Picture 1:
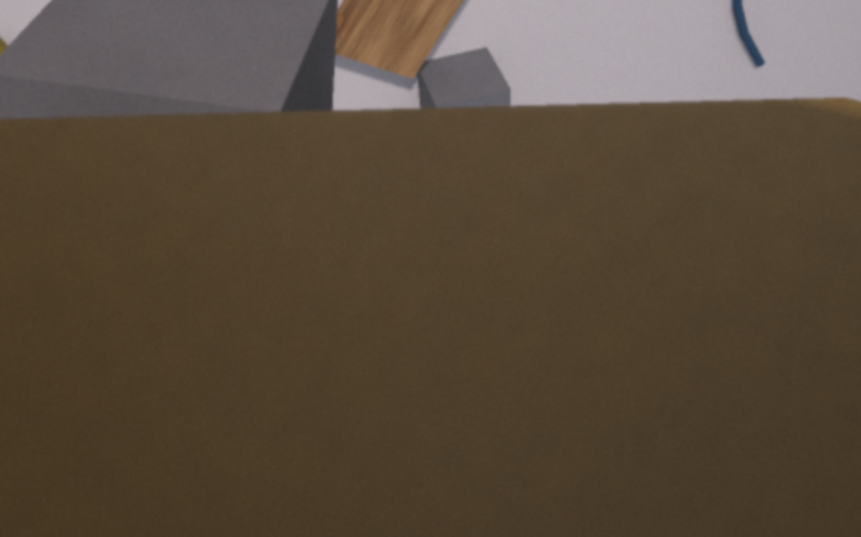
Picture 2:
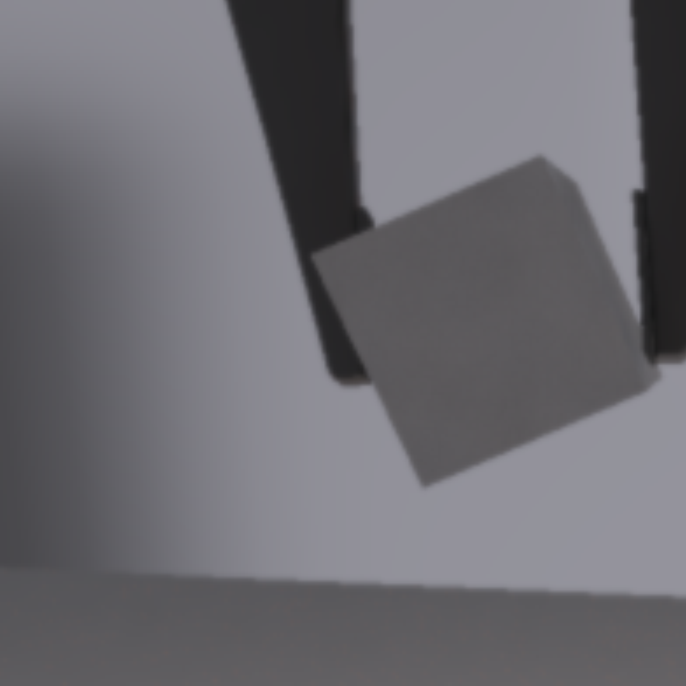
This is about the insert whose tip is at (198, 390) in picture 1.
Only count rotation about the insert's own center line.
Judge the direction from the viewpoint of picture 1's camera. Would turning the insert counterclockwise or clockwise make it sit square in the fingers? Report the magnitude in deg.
19.0 deg counterclockwise

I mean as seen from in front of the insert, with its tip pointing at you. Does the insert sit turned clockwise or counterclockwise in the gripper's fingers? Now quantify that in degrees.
19.0 deg counterclockwise

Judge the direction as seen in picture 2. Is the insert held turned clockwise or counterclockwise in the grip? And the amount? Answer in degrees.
19.0 deg counterclockwise

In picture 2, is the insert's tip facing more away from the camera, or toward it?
Toward

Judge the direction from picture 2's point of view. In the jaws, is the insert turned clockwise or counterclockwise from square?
Counterclockwise
